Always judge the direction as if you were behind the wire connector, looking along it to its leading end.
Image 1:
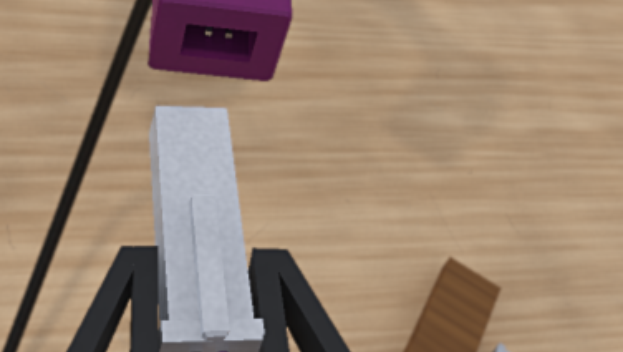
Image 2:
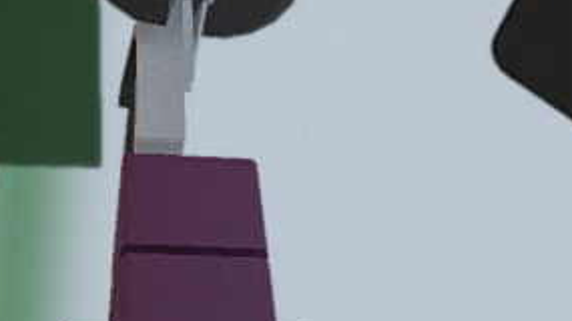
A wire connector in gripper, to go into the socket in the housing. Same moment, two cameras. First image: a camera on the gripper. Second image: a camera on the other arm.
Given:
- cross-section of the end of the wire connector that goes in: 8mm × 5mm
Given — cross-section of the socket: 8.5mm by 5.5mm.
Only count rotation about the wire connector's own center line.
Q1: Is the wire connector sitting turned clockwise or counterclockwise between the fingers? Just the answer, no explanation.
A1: clockwise
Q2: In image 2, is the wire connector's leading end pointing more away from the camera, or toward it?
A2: toward
